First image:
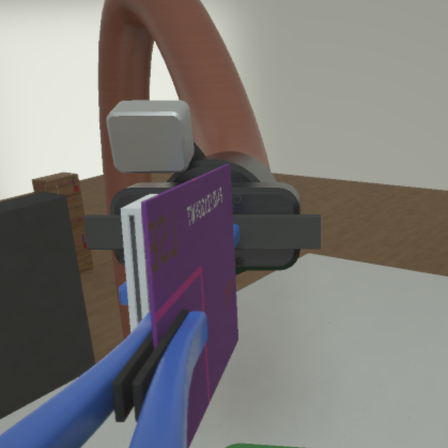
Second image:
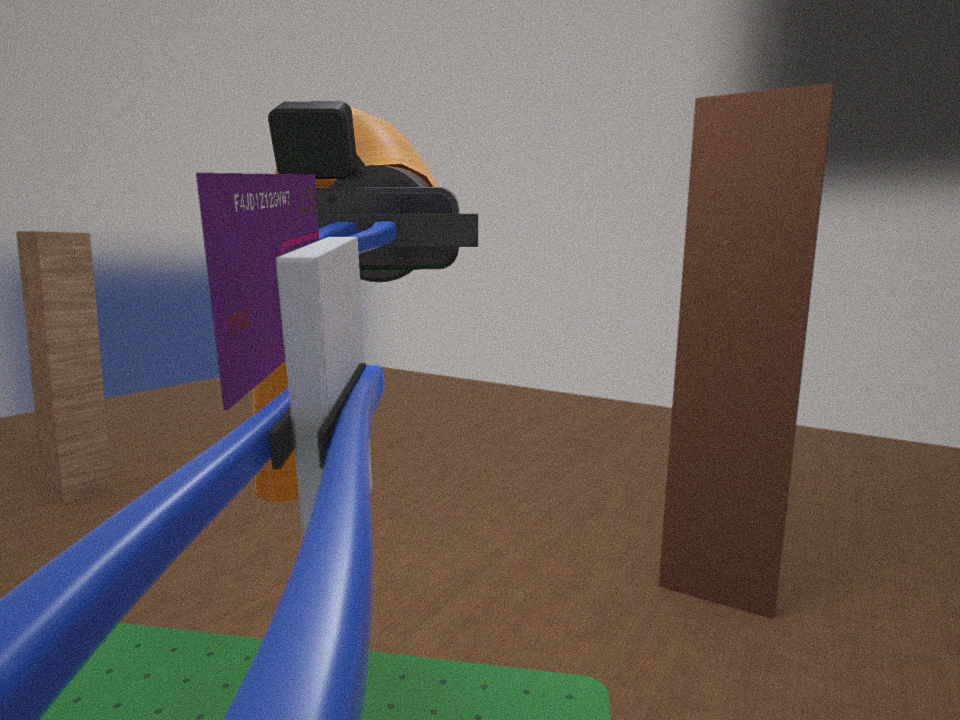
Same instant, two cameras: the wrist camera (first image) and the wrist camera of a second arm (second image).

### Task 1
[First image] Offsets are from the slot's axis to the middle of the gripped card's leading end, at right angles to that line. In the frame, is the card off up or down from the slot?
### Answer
up

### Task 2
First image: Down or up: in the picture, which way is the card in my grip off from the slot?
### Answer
up

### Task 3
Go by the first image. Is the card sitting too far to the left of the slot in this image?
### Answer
No

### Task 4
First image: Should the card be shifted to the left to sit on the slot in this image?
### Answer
Yes

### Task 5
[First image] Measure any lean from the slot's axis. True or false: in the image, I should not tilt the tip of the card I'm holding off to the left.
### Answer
False
